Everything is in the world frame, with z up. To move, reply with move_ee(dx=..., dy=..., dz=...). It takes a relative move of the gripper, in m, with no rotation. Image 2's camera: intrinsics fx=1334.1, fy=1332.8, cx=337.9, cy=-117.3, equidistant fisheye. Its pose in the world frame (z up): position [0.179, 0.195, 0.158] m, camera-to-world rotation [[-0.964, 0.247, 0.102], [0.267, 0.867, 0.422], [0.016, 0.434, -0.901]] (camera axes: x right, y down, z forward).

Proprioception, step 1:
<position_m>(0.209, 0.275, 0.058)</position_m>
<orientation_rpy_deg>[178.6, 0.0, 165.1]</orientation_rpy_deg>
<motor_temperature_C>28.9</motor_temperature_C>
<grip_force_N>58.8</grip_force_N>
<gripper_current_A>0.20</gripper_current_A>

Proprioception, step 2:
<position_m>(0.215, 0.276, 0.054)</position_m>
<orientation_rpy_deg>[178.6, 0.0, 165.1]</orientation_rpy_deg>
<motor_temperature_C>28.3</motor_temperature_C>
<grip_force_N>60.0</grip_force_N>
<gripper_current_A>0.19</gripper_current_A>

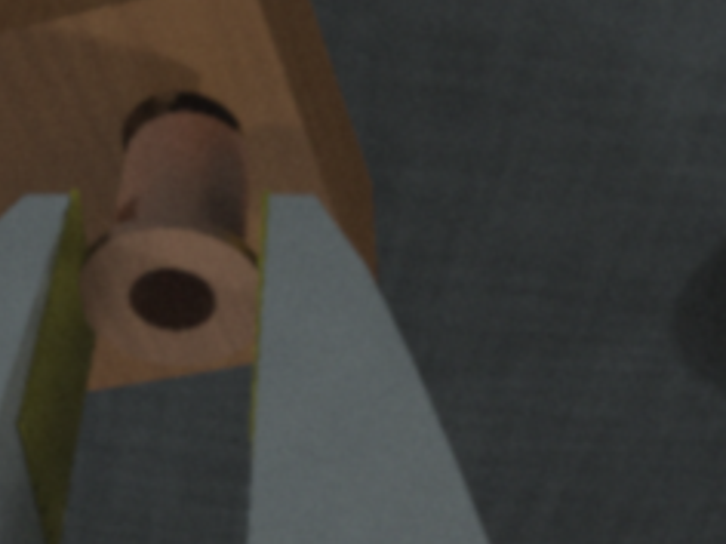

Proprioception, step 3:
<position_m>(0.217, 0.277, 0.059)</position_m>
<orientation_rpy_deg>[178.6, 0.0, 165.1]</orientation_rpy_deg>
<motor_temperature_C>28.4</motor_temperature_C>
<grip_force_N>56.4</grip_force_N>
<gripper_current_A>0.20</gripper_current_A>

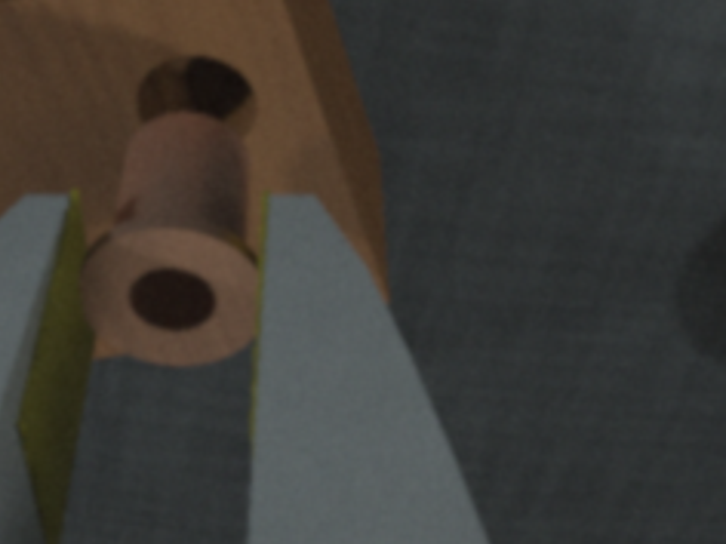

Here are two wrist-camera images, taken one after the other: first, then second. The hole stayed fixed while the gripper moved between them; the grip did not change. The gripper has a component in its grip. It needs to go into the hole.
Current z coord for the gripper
0.059 m

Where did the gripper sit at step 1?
(0.209, 0.275, 0.058)
